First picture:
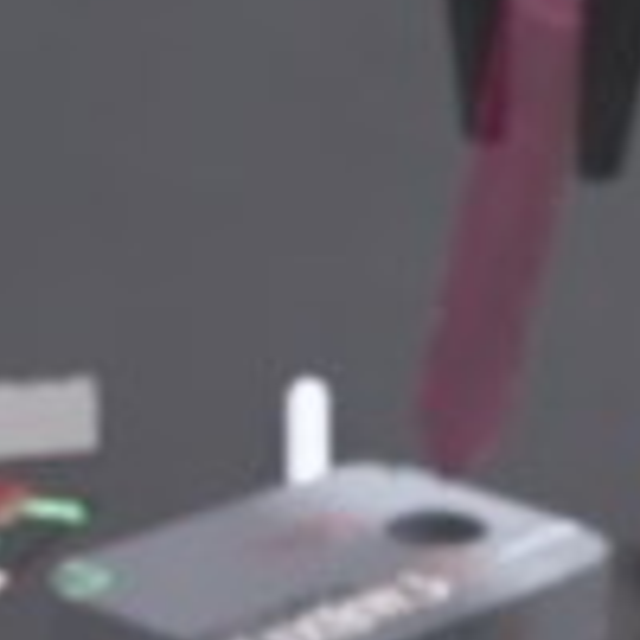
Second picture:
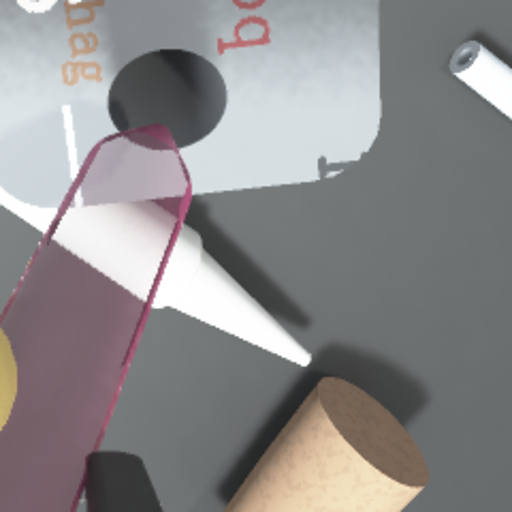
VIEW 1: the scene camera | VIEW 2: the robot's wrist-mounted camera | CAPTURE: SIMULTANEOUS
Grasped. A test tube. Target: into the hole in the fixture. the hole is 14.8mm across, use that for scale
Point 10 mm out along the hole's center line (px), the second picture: (178,149)
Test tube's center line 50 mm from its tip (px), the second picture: (29,419)
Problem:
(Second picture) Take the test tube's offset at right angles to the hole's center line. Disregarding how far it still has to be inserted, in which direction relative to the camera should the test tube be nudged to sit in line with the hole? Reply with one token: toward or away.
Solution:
away
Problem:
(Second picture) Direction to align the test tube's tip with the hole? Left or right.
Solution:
Right
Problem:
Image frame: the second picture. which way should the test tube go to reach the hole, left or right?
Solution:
right
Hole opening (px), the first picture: (436,528)
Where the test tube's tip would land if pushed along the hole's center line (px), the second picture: (149,95)
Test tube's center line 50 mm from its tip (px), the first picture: (513,185)
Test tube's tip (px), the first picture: (444,478)
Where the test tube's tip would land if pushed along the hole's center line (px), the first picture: (442,534)
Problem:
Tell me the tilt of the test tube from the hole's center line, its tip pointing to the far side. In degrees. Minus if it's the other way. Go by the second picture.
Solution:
10.9
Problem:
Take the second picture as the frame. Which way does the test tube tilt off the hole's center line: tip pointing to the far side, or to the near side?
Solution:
Far side
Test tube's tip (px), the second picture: (158,135)
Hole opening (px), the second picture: (167,100)
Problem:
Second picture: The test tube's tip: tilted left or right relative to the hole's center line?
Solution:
Right
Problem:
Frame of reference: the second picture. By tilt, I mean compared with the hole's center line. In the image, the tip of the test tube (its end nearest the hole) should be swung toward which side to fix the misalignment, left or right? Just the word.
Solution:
left
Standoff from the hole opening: 8 mm
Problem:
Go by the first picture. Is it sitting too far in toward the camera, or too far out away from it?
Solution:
Too far in toward the camera
